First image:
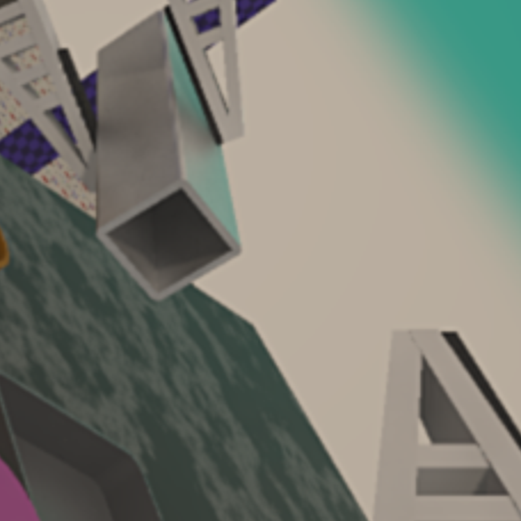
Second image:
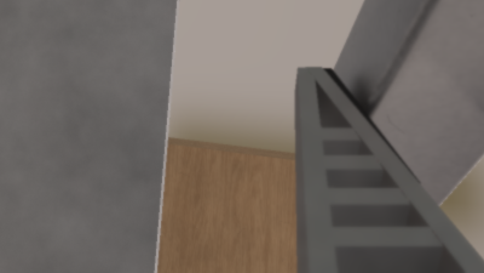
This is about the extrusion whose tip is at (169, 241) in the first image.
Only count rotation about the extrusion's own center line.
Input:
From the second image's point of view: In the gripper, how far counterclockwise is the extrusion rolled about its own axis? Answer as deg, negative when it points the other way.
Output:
-12

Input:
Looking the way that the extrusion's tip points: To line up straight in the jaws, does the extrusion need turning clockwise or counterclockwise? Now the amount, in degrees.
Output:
12° counterclockwise

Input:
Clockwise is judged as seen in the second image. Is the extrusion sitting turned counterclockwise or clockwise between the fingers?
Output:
clockwise
